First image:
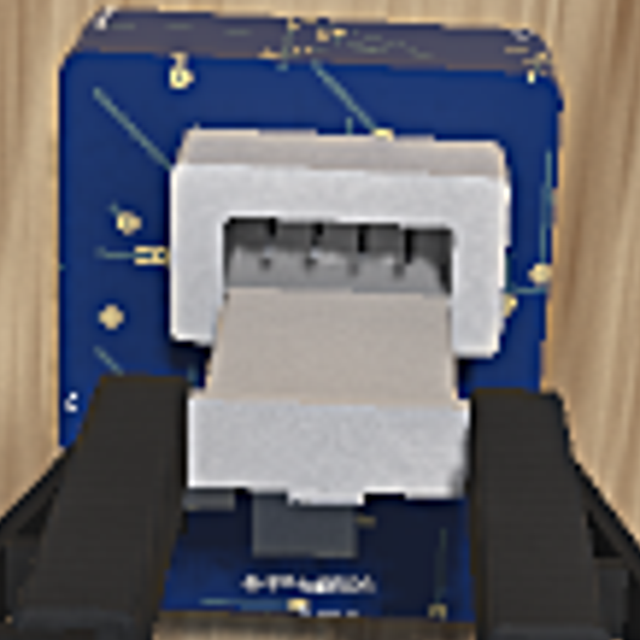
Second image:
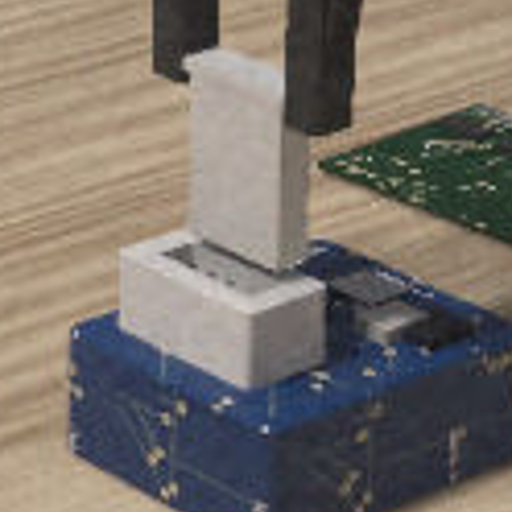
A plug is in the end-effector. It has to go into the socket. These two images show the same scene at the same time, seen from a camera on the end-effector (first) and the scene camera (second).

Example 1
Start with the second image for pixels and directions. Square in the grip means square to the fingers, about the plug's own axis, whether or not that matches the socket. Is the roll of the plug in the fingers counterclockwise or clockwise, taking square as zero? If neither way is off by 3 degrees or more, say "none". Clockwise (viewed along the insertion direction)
none

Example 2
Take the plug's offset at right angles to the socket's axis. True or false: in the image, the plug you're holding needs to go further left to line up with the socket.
True

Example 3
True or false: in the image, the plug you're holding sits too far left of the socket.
False

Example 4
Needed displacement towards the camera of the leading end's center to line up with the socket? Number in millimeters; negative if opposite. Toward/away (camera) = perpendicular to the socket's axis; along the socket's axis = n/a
3.9
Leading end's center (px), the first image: [336, 326]
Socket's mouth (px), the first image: [338, 260]
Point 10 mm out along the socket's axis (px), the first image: [335, 296]
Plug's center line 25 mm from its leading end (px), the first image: [329, 430]
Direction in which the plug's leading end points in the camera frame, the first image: [-0.02, -0.37, 0.93]
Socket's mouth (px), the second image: [221, 268]
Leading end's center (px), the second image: [247, 247]
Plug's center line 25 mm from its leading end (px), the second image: [250, 94]
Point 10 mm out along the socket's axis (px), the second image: [222, 207]
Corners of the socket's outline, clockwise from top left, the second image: [158, 253], [193, 241], [284, 284], [250, 296]
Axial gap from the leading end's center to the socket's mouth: 2.0 mm
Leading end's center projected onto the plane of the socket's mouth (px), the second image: [246, 259]
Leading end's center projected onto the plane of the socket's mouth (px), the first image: [337, 319]
